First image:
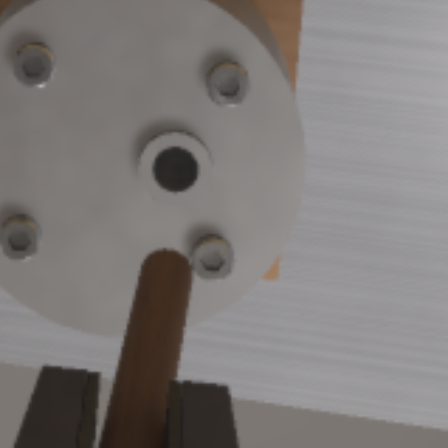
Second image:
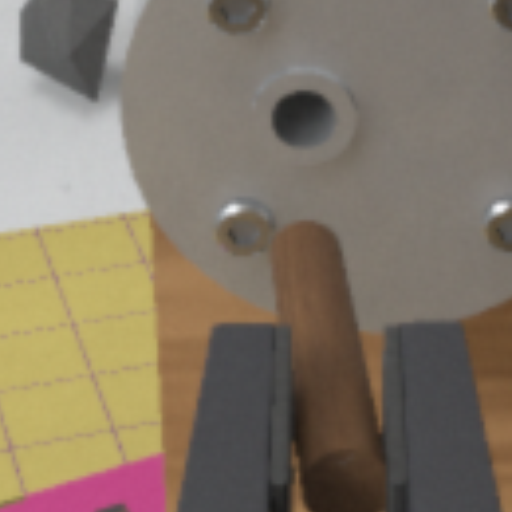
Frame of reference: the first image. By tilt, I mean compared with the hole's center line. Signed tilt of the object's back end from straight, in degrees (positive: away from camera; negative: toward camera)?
+7°

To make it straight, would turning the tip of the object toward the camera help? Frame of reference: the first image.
No

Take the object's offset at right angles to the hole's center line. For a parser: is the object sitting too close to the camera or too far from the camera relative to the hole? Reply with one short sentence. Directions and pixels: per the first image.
It is too far from the camera.

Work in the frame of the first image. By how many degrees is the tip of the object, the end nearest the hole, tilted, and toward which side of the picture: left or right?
5° to the right

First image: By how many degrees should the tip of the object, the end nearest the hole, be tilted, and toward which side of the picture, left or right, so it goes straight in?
5° to the left
